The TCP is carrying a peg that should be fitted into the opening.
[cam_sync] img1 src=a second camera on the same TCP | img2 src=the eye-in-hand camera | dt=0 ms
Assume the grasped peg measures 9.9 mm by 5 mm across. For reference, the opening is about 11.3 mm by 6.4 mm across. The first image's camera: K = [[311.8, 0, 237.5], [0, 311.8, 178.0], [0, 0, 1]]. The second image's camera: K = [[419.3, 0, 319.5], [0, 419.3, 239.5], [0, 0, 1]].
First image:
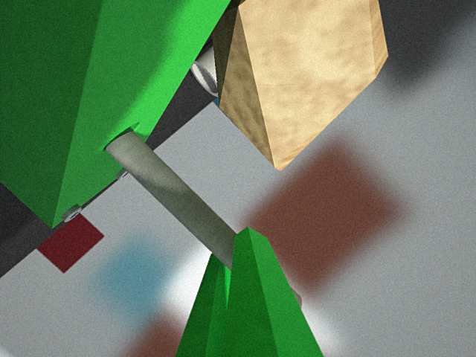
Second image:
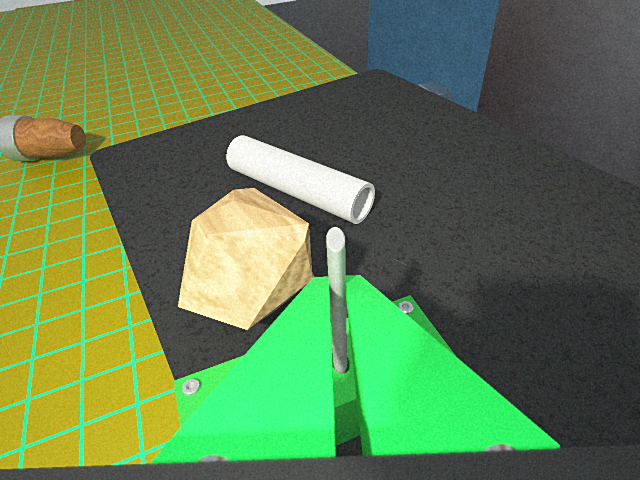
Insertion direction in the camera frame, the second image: [0.05, 0.74, 0.67]
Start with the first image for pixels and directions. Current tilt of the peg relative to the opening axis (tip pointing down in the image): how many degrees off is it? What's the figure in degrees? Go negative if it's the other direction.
0
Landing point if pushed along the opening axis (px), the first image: (118, 139)
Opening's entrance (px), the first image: (122, 136)
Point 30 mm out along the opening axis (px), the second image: (336, 306)
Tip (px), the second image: (340, 362)
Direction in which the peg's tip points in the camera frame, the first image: [-0.70, -0.71, -0.11]
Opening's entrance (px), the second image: (338, 359)
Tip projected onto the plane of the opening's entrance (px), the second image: (340, 362)
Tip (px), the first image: (119, 139)
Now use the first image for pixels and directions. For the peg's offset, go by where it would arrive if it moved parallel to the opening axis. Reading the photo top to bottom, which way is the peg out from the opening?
Toward the bottom
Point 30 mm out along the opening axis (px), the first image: (213, 226)
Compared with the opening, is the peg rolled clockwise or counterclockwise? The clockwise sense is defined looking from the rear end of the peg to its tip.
Clockwise
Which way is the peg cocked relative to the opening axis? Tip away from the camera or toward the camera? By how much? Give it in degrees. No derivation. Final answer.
0 degrees
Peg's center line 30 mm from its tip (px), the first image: (211, 229)
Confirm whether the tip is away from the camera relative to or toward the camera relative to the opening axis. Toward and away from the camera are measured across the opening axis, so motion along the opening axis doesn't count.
Toward
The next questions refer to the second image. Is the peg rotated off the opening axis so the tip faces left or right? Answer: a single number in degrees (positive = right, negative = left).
0
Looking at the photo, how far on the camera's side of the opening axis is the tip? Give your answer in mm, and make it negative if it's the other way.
1
